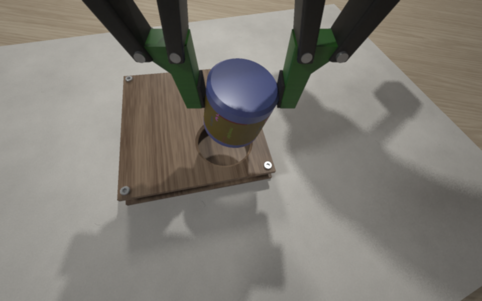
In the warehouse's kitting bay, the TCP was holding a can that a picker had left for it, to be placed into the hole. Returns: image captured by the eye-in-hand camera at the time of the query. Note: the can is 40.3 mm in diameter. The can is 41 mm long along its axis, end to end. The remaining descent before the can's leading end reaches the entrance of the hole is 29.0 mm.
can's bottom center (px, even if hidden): (232, 123)
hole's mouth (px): (224, 140)
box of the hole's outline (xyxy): [197, 119, 250, 164]
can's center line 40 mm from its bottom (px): (244, 84)
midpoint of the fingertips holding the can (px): (241, 100)
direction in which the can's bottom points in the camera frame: [-0.21, 0.40, 0.89]
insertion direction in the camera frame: [-0.09, 0.46, 0.88]
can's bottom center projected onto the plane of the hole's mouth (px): (230, 143)
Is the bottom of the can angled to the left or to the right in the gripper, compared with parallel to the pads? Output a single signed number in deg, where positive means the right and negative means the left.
-12
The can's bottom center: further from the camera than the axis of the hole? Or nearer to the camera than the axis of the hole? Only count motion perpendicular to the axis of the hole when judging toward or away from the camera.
nearer
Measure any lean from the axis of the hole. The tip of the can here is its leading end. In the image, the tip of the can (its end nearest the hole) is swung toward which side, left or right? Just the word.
left
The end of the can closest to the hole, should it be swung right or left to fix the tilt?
It should be swung right.
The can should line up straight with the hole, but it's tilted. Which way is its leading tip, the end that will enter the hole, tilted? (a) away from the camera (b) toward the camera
a
